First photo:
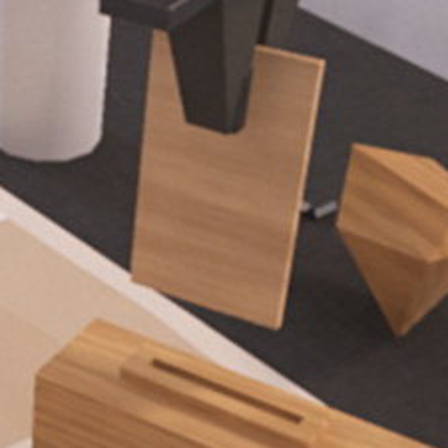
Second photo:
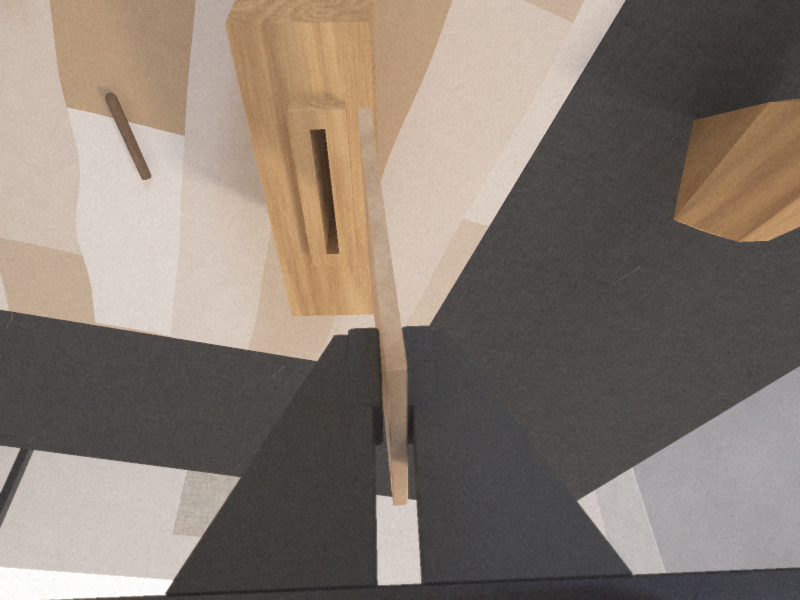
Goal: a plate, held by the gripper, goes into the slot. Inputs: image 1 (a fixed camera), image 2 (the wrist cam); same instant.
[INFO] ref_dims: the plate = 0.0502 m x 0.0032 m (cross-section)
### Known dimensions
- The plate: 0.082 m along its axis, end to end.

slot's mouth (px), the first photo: (223, 390)
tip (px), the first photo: (203, 303)
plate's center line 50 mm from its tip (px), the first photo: (223, 152)
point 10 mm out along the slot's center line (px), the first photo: (228, 364)
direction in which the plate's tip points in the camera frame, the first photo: [-0.05, 0.83, 0.55]
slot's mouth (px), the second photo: (326, 198)
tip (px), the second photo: (368, 188)
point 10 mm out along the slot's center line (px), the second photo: (324, 218)
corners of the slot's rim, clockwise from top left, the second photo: (309, 129), (325, 129), (339, 253), (326, 253)
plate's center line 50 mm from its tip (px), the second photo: (383, 319)
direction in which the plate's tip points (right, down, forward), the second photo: [-0.10, -0.72, 0.69]
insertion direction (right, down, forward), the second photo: [-0.02, -0.75, 0.66]
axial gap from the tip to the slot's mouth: 0.0170 m
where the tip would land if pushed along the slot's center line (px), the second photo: (369, 154)
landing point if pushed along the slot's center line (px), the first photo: (197, 347)

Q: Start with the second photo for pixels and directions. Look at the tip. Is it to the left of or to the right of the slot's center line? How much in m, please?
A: right, 0.0129 m

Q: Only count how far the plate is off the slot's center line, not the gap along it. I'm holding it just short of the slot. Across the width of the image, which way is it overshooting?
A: To the right.

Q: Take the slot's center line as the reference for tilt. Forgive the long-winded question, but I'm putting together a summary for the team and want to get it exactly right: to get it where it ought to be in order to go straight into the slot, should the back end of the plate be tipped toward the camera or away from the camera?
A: Away

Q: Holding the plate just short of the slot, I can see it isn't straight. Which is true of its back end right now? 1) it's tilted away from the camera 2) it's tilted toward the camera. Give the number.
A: 2

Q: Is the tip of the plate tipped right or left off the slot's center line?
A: left

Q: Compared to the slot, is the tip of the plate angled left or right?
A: Left.

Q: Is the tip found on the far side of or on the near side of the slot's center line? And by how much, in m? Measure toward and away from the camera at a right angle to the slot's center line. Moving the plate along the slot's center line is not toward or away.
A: near side, 0.0185 m

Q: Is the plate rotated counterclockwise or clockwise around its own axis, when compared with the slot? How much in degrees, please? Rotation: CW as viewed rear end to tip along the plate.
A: counterclockwise, 1 degree

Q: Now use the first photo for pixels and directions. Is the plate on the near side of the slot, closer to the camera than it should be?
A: No

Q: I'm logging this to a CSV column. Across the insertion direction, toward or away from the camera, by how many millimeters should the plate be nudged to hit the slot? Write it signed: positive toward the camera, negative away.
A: 20.1
